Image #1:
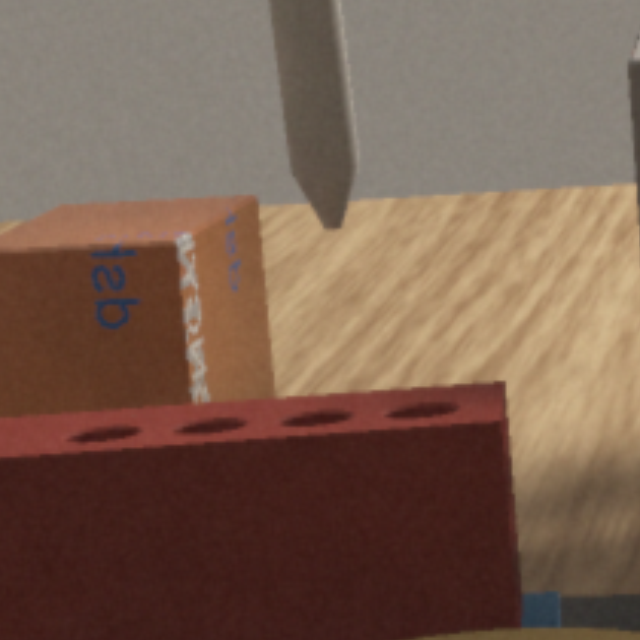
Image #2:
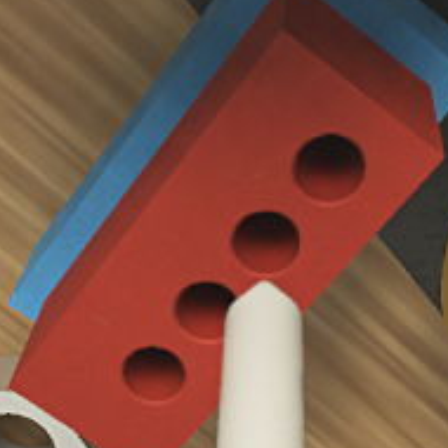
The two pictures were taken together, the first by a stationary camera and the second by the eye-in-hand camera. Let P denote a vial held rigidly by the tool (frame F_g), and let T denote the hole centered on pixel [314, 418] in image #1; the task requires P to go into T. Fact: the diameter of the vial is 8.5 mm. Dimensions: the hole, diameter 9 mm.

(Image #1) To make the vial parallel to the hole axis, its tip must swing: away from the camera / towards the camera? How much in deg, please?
4 degrees towards
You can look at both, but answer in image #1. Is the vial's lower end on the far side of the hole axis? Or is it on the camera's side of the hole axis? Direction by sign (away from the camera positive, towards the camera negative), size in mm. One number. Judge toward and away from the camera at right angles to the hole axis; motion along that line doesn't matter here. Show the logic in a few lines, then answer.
Image #1: tip at [333, 228], hole at [314, 418]
Image #2: tip at [264, 289], hole at [265, 244]
Let g be the gap along the axis, d the offset away from image #1's camera, and s the offset to the right in image #1
s ≈ 4.3 mm
In image #1 it looks 22.8 mm out along the axis: 0.98 g + 0.19 d = 22.8
In image #2 it looks 0.4 mm across the axis (right is positive): -0.89 d + 0.46 s = 0.4
Solving: g = 22.9 mm, d = 1.8 mm
=> 1.8
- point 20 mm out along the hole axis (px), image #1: [300, 256]
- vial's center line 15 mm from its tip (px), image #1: [317, 106]
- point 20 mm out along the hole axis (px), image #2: [258, 313]
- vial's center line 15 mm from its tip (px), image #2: [262, 360]
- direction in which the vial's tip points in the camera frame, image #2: [0.09, -0.62, 0.78]
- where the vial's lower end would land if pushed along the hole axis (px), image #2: [272, 212]
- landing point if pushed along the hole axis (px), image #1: [349, 412]
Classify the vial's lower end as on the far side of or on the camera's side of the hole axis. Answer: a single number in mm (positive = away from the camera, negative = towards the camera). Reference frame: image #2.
-4.6
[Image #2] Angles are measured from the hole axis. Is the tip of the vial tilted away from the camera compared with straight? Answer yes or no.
no
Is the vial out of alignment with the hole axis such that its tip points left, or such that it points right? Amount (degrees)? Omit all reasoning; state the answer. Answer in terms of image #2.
2 degrees left
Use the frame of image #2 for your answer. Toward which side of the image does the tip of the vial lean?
Left
